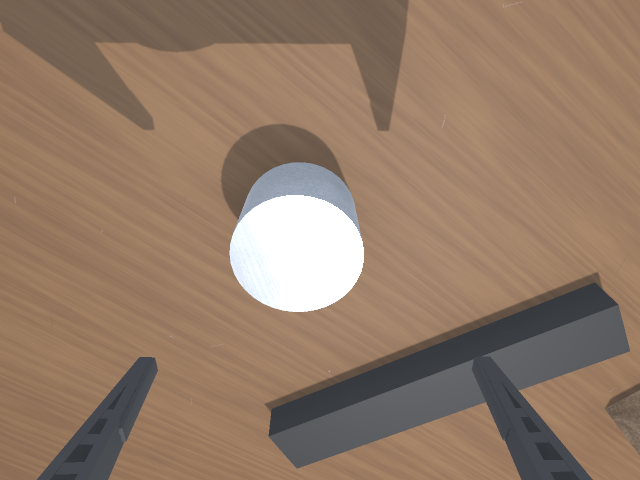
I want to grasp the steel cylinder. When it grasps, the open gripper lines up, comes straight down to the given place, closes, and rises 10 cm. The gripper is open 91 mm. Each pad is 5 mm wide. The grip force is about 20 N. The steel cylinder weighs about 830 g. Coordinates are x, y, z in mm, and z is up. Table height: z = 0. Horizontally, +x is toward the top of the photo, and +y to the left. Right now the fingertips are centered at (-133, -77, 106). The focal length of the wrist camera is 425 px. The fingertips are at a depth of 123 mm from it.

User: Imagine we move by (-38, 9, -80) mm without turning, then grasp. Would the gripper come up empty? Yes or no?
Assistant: Yes
